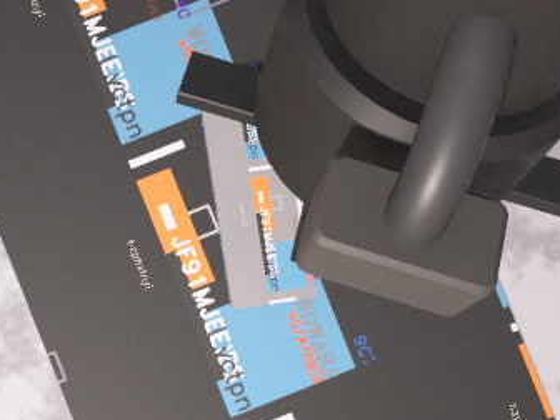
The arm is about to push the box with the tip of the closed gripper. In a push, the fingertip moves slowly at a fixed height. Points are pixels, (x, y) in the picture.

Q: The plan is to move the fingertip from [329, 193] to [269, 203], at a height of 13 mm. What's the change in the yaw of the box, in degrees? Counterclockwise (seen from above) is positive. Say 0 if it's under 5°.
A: 0
